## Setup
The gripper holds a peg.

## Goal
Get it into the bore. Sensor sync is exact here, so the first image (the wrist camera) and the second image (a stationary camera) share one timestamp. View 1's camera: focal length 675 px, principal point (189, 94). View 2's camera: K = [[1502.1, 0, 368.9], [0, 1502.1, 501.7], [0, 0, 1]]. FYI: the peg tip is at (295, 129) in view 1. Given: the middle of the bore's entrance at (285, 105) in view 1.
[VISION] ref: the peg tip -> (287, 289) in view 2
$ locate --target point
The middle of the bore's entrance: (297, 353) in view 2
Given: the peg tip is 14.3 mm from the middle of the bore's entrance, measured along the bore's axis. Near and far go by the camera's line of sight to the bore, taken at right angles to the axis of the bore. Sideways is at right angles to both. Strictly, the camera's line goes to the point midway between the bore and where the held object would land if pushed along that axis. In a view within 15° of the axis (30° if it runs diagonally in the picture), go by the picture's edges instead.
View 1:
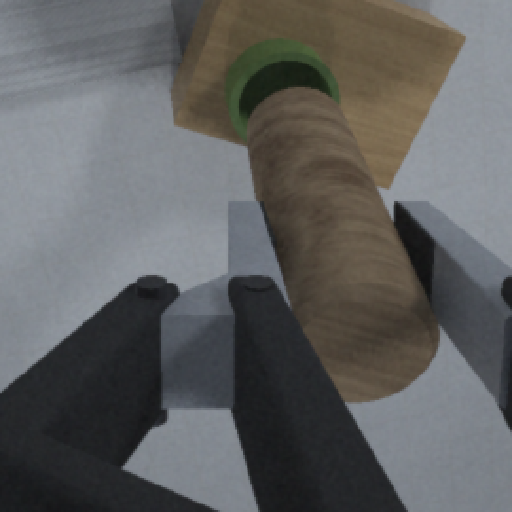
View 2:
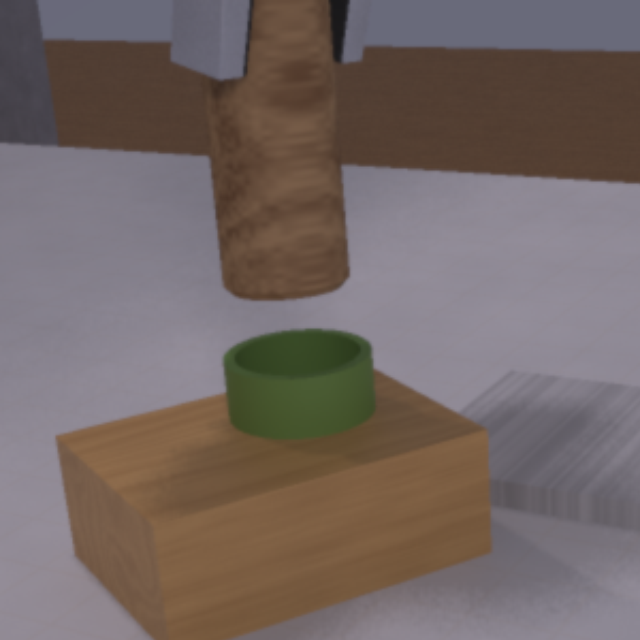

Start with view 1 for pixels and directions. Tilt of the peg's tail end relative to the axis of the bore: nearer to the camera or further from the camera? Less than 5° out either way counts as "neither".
neither
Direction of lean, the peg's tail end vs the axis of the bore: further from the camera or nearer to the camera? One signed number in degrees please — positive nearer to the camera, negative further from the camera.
-2
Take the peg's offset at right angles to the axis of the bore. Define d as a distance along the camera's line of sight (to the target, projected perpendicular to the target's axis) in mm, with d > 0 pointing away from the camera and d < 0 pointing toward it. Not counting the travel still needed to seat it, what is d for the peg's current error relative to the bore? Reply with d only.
1.2
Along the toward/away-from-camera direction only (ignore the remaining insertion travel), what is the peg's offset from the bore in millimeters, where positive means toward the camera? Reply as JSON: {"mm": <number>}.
{"mm": -1.2}
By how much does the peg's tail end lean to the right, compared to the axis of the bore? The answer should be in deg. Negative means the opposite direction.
-5
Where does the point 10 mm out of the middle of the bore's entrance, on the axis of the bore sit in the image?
(292, 118)
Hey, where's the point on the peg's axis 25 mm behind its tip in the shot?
(309, 178)
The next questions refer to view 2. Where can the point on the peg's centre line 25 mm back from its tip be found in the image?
(276, 172)
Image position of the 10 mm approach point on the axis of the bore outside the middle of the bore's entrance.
(293, 309)
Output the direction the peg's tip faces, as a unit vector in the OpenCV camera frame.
[0.07, 0.94, 0.33]
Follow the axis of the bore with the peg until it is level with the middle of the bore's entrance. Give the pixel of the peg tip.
(292, 351)
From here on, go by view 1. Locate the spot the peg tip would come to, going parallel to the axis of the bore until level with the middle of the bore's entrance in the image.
(284, 109)
